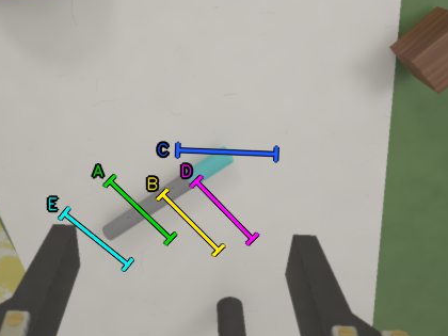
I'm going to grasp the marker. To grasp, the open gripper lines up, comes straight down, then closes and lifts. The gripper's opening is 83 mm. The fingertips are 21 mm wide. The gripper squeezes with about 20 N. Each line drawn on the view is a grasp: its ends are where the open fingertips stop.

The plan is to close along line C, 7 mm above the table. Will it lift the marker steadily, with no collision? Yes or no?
No
